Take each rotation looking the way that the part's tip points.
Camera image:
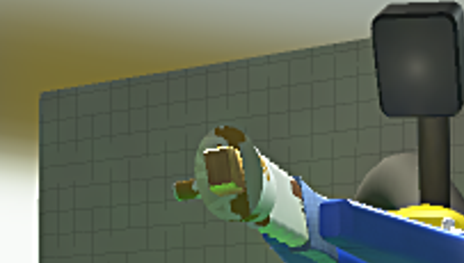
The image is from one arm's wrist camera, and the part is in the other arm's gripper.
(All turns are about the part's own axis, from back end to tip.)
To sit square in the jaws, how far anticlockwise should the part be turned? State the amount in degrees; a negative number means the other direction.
10
